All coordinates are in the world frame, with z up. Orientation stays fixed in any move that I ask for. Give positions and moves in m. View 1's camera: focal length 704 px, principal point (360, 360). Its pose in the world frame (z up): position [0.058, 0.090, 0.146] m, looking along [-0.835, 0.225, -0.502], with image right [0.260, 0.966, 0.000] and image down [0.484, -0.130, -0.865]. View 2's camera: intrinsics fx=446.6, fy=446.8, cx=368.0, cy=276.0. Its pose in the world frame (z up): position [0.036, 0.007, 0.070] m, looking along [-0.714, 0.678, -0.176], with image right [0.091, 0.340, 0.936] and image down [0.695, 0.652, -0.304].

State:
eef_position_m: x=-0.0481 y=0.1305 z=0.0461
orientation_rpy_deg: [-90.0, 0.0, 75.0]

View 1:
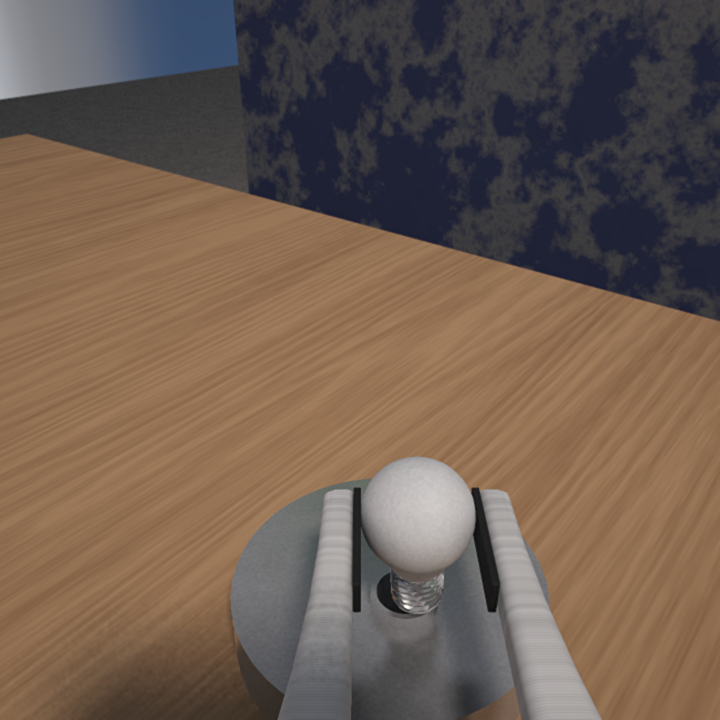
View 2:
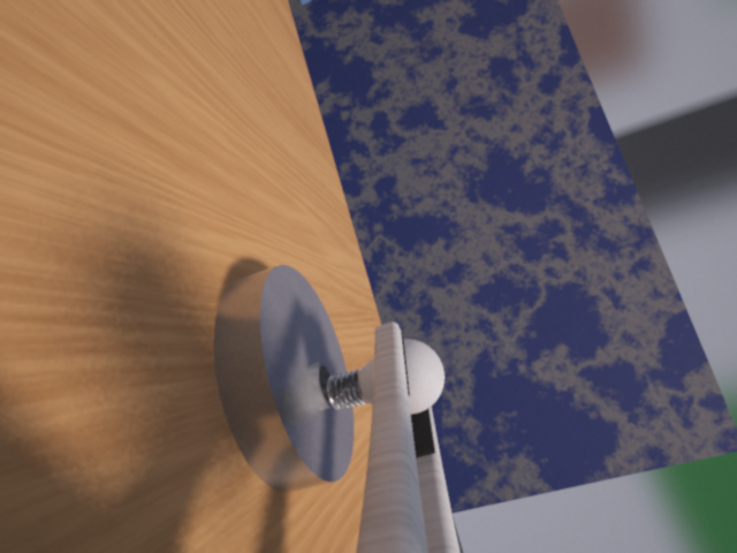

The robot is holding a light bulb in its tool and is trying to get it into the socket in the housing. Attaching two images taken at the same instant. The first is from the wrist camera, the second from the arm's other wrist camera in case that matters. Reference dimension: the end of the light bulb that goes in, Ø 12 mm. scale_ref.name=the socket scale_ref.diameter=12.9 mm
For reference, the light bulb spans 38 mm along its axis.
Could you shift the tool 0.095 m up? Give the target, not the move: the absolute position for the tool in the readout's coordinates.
x=-0.0481 y=0.1305 z=0.1411

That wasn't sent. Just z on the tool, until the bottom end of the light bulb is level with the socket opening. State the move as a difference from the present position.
x=0.0000 y=0.0000 z=-0.0020

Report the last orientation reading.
[-90.0, 0.0, 75.0]
